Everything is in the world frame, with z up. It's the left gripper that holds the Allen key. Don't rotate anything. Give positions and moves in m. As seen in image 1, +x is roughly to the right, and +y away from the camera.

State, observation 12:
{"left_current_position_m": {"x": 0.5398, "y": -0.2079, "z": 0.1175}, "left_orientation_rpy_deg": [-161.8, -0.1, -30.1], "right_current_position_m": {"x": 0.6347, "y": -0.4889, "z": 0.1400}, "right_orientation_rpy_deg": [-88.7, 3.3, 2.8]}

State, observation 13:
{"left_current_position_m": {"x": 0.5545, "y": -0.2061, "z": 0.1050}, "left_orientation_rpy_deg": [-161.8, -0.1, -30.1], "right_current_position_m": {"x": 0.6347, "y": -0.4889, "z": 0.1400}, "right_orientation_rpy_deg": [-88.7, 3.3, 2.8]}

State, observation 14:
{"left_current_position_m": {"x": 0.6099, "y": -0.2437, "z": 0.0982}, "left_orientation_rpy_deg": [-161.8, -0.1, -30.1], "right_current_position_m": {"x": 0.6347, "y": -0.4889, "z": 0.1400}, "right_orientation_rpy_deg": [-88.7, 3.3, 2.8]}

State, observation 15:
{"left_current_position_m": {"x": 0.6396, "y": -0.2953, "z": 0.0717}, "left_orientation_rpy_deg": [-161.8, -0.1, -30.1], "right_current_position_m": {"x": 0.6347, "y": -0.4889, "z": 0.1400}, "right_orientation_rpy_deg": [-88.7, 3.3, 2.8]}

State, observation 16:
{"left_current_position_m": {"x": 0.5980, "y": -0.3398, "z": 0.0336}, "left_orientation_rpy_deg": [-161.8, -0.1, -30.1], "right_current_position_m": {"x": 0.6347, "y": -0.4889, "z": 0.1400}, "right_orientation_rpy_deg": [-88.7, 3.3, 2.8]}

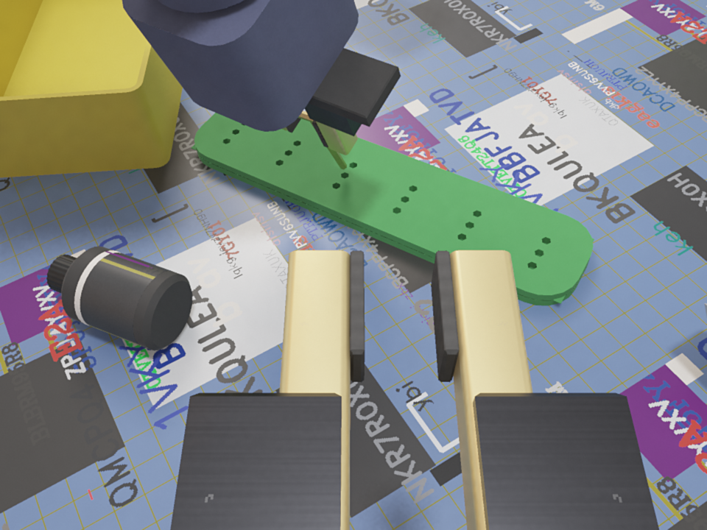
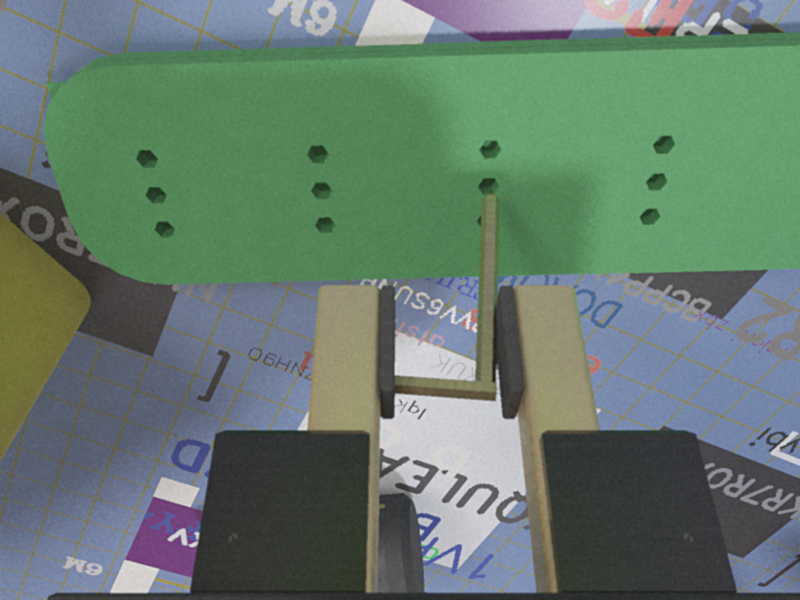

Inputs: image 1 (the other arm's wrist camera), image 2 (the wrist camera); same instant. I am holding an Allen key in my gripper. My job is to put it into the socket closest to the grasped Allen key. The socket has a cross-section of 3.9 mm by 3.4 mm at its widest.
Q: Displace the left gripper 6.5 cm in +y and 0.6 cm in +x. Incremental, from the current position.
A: {"x": 0.0060, "y": 0.0650, "z": 0.0000}
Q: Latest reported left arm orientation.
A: [-161.8, -0.1, -30.1]
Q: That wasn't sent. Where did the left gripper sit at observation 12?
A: {"x": 0.5398, "y": -0.2079, "z": 0.1175}
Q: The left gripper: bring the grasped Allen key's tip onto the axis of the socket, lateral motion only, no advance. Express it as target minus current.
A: {"x": 0.0001, "y": -0.0002, "z": 0.0000}
